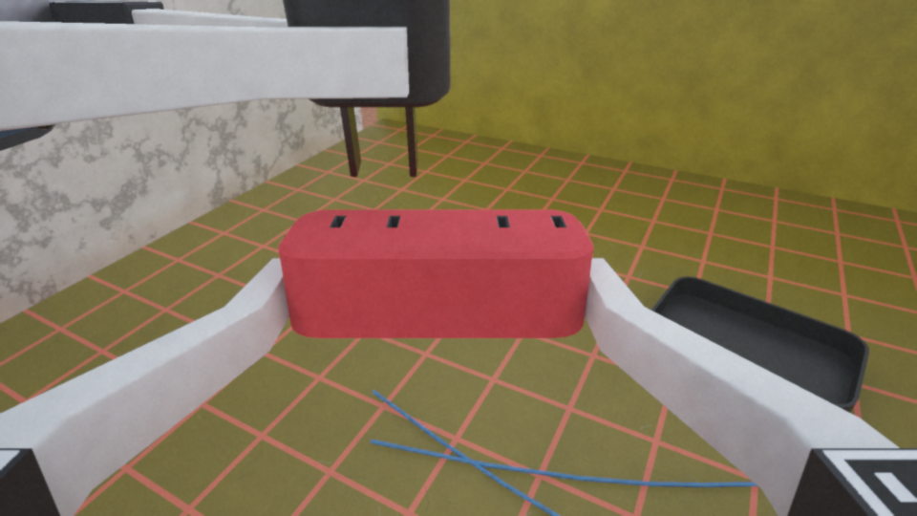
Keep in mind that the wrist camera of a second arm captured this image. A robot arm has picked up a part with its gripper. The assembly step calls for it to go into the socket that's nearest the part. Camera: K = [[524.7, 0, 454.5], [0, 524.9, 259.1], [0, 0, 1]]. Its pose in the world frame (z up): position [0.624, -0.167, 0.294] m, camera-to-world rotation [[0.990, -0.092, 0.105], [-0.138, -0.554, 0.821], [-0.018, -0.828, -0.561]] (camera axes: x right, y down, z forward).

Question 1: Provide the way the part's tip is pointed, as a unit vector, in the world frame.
[0.00, 0.13, -0.99]
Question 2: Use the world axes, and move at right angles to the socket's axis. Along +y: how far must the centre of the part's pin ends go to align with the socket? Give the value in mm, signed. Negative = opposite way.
0
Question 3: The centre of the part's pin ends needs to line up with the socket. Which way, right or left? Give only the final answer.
left
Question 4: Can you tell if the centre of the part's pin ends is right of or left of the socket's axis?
right
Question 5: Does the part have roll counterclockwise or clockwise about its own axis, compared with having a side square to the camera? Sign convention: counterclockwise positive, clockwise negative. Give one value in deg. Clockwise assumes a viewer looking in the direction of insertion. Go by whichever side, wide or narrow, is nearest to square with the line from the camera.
-8.8
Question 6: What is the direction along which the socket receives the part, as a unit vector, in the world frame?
[-0.04, -0.13, -0.99]
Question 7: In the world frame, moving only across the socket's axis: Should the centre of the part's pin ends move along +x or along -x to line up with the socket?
-x
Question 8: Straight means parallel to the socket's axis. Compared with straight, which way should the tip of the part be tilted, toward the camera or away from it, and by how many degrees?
Toward the camera, 14.8°
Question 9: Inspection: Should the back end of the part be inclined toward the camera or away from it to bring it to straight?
The back end should be inclined 14.8° away from the camera.
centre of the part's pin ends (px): (385, 170)
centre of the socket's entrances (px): (365, 221)
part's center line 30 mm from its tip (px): (370, 27)
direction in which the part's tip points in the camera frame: [0.00, 0.75, 0.66]
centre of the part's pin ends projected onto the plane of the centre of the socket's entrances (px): (388, 220)
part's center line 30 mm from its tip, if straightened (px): (375, 19)
